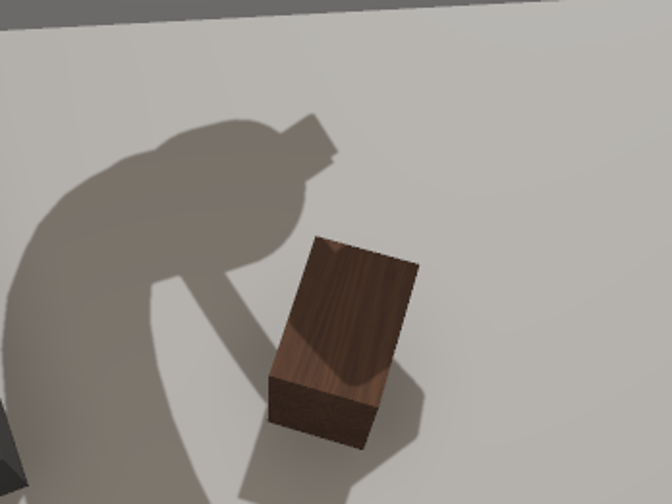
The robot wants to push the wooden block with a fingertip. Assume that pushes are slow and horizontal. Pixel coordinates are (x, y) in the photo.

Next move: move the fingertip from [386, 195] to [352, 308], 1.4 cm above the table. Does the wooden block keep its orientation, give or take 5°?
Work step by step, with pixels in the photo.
In the photo, it goes mostly down.
The center of mass is at [340, 347]. Projected to the push's height, it's at [337, 359].
The push's line passes through the center of mass.
Pushing down, through the center of mass, slides it with almost no turn.
Answer: Yes
